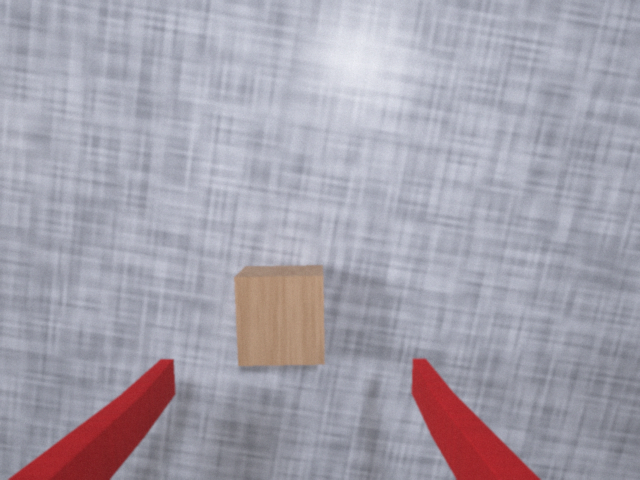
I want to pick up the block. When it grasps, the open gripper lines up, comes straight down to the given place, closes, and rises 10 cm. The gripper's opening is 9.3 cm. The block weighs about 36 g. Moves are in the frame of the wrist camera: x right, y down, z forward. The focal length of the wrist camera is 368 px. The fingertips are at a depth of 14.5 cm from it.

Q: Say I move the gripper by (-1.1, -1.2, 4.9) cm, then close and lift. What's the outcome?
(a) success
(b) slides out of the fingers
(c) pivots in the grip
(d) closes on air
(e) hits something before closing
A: a
